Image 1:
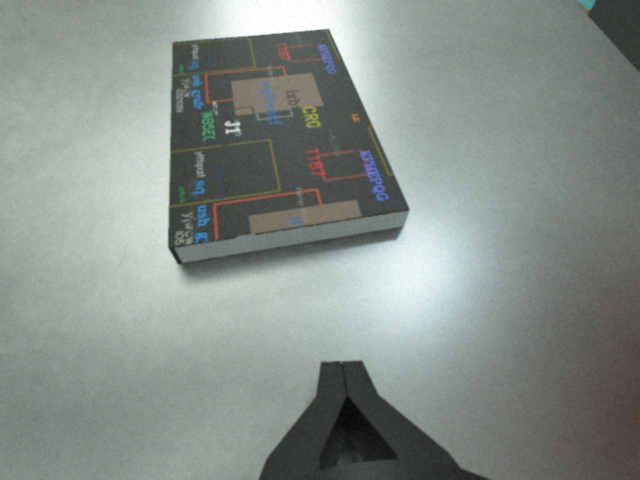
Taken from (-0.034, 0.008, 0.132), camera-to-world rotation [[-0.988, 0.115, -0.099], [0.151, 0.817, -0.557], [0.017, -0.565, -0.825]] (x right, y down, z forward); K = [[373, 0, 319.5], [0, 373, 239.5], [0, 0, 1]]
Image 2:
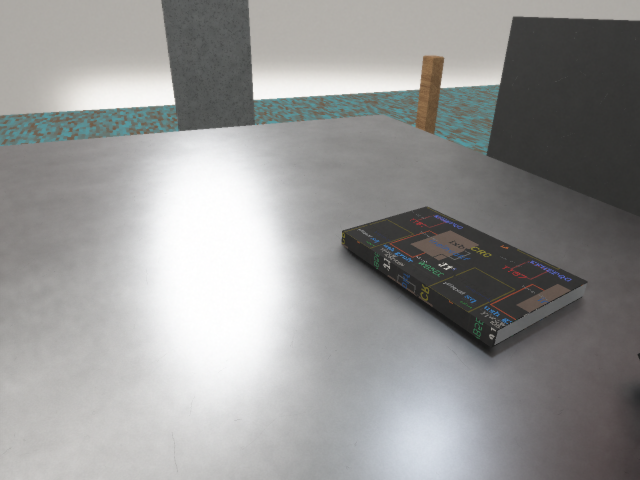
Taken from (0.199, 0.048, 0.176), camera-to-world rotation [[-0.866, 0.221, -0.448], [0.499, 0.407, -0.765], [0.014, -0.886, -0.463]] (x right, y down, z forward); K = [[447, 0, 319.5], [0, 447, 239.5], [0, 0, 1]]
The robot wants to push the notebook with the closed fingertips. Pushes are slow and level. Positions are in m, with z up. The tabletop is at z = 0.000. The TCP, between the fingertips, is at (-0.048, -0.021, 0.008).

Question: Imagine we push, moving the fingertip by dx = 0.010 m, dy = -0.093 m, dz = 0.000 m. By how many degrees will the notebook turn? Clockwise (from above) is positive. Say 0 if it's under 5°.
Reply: 0
